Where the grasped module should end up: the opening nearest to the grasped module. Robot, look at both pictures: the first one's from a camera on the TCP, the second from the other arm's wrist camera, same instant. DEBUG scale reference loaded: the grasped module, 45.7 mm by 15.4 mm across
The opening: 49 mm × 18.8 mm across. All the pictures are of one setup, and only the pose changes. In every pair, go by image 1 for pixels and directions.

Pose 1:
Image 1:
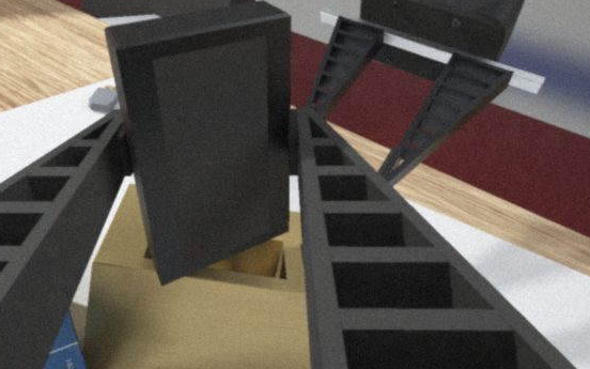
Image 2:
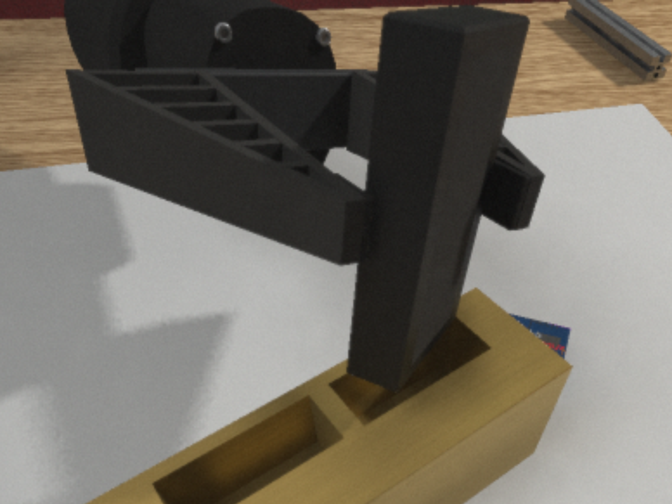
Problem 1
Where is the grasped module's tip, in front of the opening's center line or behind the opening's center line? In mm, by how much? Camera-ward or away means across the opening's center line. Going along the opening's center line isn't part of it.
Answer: in front, 3.6 mm
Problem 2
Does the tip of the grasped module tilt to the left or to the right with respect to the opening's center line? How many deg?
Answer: right, 13°
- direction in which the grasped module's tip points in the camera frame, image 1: [0.02, 0.89, 0.46]
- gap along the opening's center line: 6.1 mm

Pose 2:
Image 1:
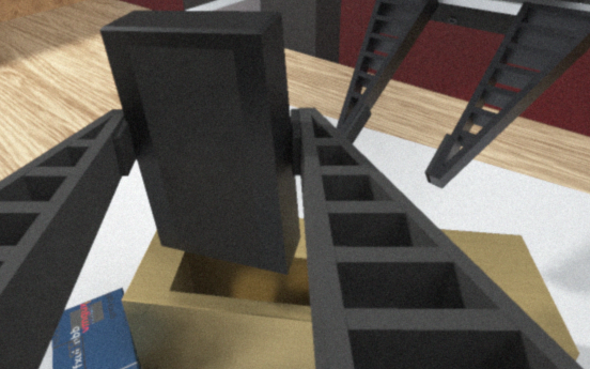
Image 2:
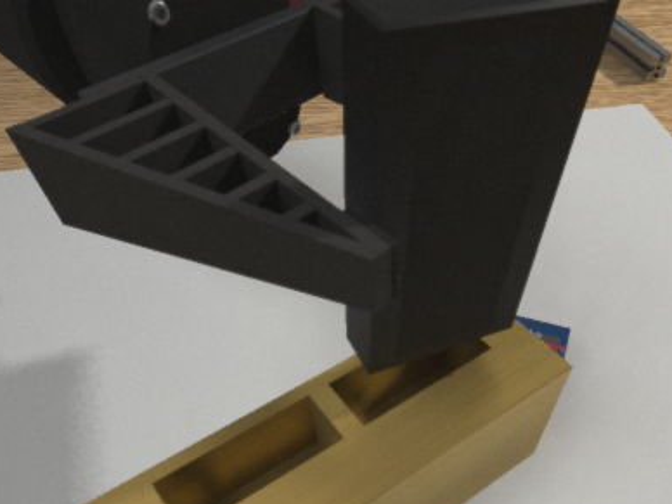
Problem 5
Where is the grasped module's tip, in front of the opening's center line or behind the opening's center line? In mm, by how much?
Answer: behind, 3.1 mm
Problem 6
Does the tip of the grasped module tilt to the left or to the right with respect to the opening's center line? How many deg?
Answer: right, 3°
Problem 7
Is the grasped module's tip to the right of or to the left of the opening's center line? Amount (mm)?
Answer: left, 3.8 mm
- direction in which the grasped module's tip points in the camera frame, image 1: [0.10, 0.89, 0.44]
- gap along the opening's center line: 12.6 mm

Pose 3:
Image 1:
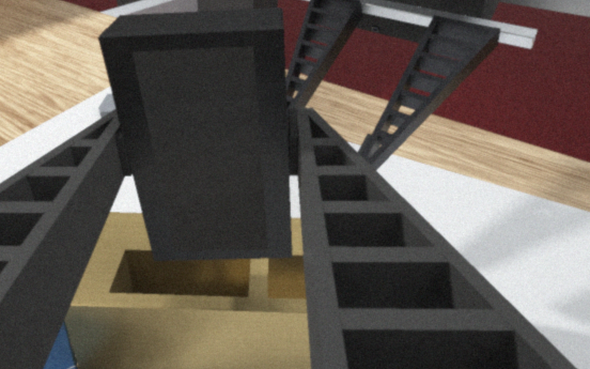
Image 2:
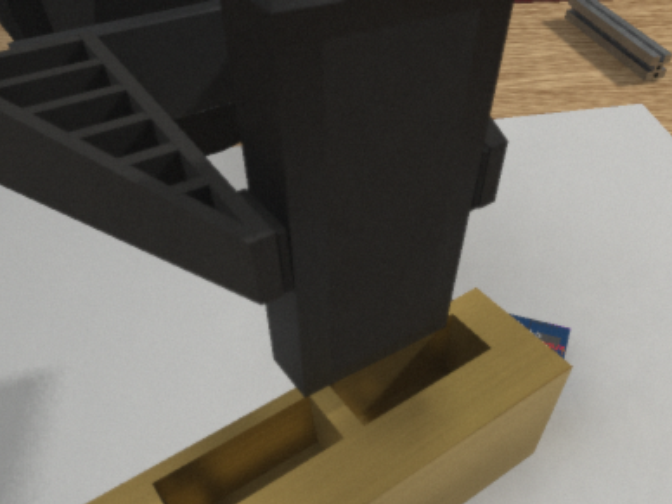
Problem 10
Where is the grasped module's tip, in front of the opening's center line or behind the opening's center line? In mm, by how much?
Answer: in front, 5.2 mm
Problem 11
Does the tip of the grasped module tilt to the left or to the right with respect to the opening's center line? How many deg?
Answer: right, 4°
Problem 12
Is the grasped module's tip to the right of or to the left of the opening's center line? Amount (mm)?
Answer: right, 15.4 mm
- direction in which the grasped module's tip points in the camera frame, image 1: [0.06, 0.89, 0.46]
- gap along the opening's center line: 18.3 mm

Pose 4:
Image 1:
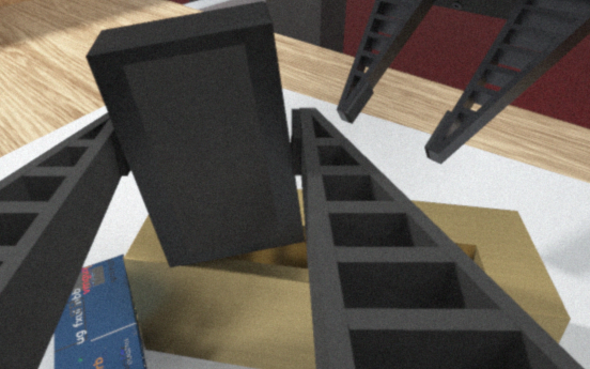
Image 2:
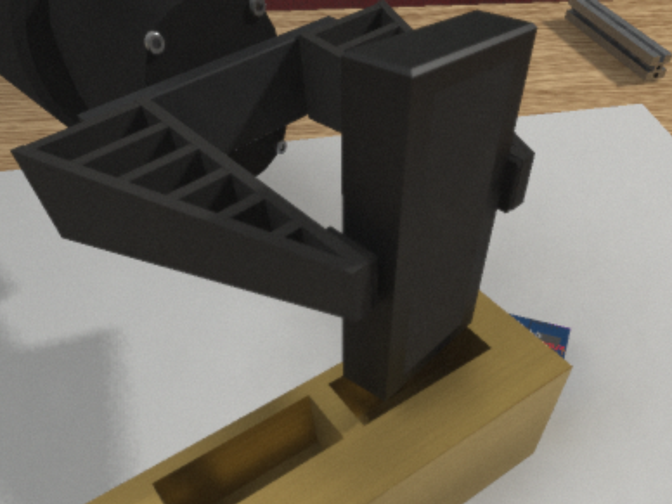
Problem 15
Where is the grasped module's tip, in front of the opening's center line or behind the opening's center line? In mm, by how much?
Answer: in front, 2.5 mm
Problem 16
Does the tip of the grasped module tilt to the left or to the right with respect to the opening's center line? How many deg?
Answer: right, 8°
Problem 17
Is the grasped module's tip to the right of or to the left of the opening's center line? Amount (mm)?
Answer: left, 2.6 mm
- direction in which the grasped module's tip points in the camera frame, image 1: [0.15, 0.86, 0.49]
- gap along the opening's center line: 3.3 mm

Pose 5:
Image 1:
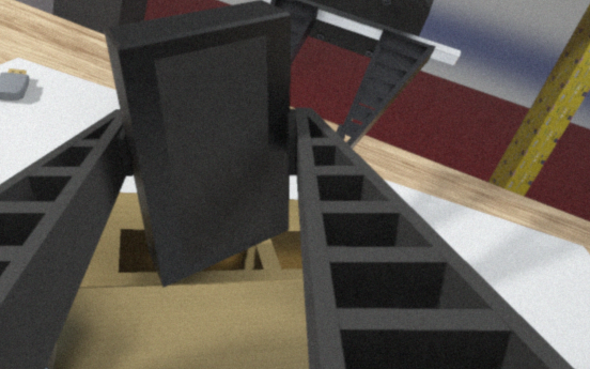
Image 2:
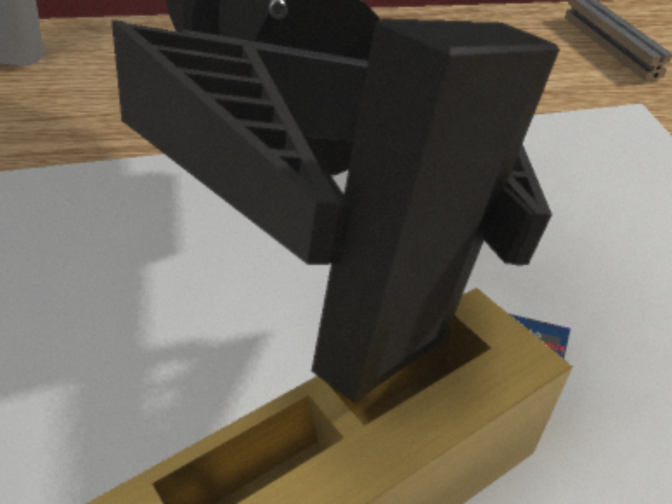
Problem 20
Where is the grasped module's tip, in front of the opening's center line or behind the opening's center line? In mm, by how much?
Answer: in front, 0.6 mm
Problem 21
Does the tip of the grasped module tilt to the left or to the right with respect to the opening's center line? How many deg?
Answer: right, 16°
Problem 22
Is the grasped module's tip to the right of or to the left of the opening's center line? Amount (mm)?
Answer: right, 9.0 mm
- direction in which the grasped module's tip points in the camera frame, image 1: [0.02, 0.89, 0.46]
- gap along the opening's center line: 6.9 mm
